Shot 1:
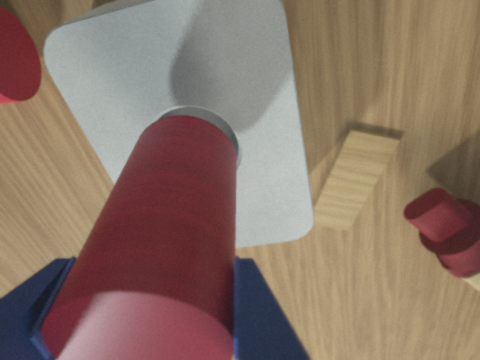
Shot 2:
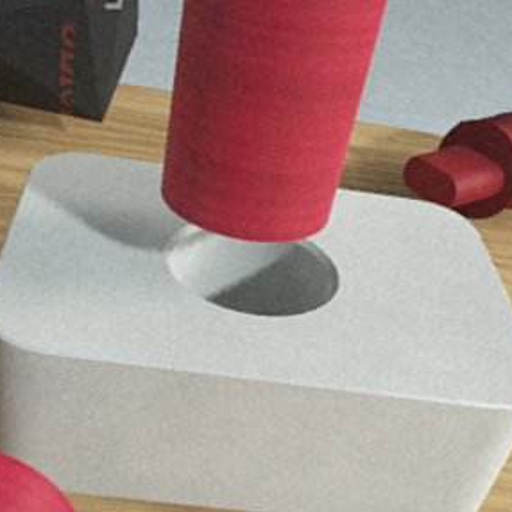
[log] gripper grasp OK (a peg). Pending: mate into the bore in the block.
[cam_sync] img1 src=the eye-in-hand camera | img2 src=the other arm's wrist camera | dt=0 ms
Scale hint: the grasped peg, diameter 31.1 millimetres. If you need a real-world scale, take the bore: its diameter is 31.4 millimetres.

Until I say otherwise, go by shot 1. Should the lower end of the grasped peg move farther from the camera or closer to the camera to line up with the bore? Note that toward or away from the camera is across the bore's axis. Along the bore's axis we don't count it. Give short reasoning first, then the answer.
Shot 1: tip at [186, 161], bore at [193, 151]
Shot 2: tip at [245, 200], bore at [252, 264]
Let g be the gap along the axis, d the offset away from shot 1's camera, and s the offset to the right in shot 1
s ≈ -1.2 mm
In shot 1 it looks 3.8 mm out along the axis: 0.55 g + 0.84 d + 0.01 s = 3.8
In shot 2 it looks 10.9 mm out along the axis: 0.86 g - 0.2 d + 0.47 s = 10.9
Solving: g = 12.5 mm, d = -3.6 mm
So: Farther

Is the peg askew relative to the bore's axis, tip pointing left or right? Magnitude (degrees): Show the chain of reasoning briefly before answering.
Tip at [186, 161]
50 mm back along its center line: [150, 310]
If it were straight, that would be at [141, 312]
The difference has a component of 8.3 px right
At about 5.53 px/mm, that's 8.3 / 5.53 = 1.5 mm
Its rear end leans asin(1.5 / 50) = 2° that way, so its tip points left
So: Left, 2°

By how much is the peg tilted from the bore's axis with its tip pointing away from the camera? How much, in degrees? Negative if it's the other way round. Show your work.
If it were straight, the peg would be seen about 35° from end-on
It's seen about 34° from end-on
Its rear end leans 35 - 34 = 1° closer to the camera, so its tip points farther from the camera
So: +1
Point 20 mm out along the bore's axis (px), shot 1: [183, 186]
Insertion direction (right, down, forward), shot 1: [0.04, -0.60, 0.80]
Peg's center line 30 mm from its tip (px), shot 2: [279, 25]
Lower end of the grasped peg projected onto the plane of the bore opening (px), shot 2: [233, 258]
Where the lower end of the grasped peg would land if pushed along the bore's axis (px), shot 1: [192, 141]

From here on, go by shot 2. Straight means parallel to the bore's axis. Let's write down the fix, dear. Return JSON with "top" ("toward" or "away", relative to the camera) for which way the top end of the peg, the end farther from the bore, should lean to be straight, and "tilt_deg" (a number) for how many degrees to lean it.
{"top": "toward", "tilt_deg": 2}
